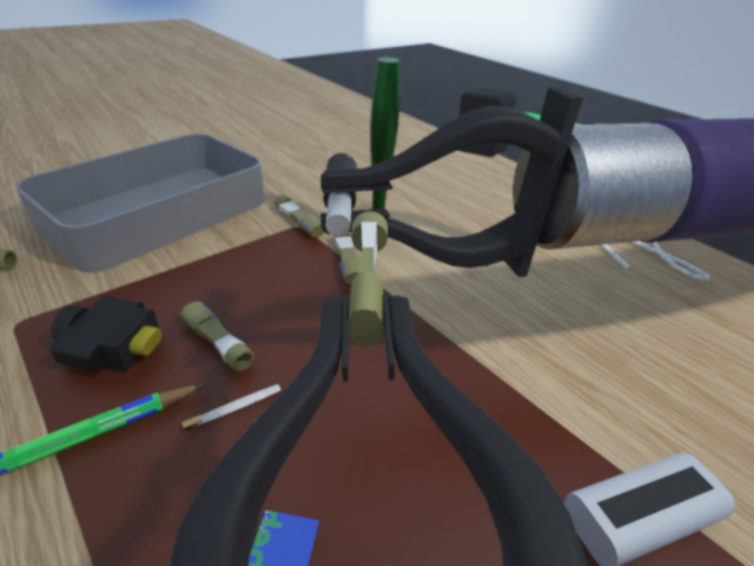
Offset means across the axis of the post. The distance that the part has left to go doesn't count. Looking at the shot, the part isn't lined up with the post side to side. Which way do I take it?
Left
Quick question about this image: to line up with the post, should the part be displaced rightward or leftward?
It should be displaced leftward.
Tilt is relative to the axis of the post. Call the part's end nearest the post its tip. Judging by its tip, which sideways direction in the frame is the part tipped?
Right
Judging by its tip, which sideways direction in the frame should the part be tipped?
Left
